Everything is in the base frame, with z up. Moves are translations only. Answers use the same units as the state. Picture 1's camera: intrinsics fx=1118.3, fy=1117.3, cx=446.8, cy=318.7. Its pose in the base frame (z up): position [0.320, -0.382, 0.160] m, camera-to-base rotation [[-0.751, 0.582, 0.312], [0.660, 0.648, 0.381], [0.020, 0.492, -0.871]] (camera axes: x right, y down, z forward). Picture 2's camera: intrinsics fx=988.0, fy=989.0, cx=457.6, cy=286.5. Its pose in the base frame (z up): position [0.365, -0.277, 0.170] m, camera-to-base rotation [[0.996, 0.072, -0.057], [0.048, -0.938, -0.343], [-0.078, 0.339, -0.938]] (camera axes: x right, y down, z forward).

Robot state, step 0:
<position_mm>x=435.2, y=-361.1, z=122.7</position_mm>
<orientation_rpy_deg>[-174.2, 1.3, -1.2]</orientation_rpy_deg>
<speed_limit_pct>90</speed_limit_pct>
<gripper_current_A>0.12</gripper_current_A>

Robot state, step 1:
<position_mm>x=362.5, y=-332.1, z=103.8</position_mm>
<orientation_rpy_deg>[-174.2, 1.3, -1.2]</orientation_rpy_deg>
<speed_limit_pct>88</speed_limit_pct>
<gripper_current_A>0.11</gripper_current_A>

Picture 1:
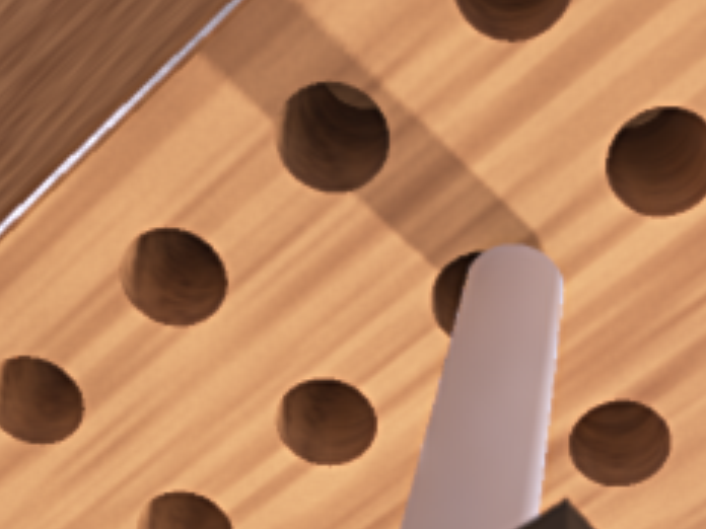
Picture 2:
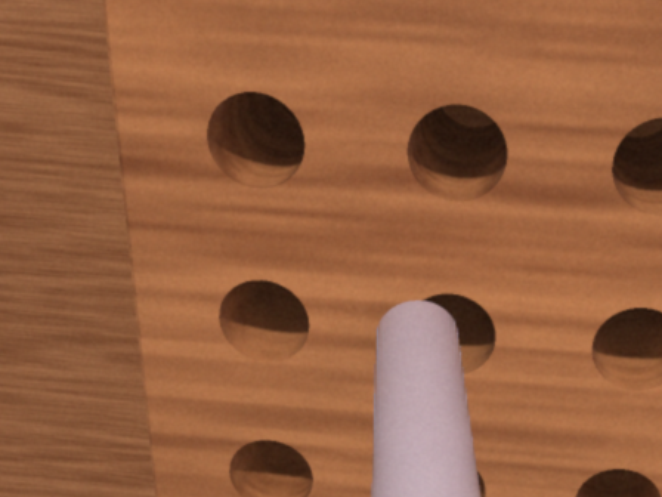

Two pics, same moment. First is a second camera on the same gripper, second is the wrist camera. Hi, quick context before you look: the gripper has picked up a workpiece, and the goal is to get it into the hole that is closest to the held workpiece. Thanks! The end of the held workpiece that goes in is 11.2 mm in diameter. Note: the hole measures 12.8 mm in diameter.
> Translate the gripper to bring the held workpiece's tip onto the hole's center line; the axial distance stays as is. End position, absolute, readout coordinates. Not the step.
x=366.9, y=-332.4, z=103.8
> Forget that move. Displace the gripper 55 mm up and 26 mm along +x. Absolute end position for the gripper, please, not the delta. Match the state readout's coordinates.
x=388.5, y=-332.1, z=158.8
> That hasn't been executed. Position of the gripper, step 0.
x=435.2, y=-361.1, z=122.7
